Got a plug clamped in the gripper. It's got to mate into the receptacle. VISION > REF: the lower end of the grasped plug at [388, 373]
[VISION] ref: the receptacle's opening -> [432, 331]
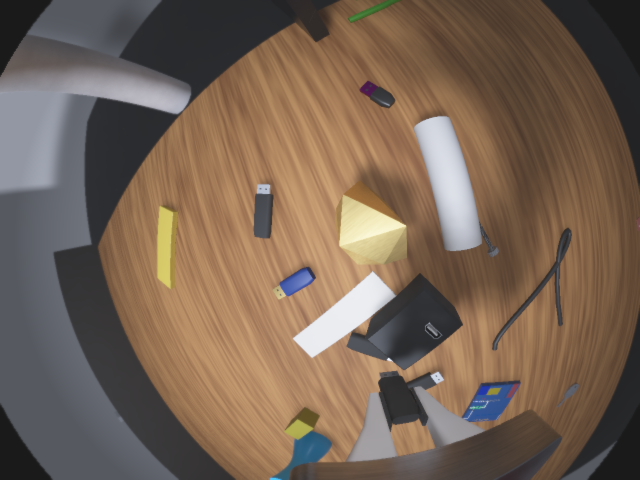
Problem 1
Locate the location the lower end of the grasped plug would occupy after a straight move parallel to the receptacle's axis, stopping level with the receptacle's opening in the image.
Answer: [389, 363]

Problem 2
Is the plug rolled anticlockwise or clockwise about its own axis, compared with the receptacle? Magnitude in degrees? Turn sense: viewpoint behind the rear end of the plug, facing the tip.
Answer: 42 degrees anticlockwise

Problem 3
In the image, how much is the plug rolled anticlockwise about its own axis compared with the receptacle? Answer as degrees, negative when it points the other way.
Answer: 42

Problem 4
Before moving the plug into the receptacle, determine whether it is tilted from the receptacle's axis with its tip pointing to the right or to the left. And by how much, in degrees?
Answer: 18 degrees left

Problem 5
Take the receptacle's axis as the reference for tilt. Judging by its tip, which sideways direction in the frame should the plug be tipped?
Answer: Right

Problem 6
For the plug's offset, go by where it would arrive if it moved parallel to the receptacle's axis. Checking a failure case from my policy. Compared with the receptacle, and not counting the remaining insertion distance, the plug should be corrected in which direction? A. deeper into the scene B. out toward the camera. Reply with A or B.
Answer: B

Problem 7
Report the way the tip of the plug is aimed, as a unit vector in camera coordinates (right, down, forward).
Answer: [0.05, -0.02, 1.00]

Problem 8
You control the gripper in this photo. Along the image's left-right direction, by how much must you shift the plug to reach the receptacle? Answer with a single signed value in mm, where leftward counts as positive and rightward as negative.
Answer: -33.7 mm

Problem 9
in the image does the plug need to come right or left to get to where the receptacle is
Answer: right

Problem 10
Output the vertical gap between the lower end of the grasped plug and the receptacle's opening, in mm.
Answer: 13.4

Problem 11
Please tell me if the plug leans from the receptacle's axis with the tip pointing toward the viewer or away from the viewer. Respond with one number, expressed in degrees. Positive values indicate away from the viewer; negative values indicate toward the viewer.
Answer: 4

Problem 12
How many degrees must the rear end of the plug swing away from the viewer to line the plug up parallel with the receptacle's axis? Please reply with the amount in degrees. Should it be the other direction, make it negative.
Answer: 4

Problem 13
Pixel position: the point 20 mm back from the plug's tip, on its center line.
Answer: [394, 389]
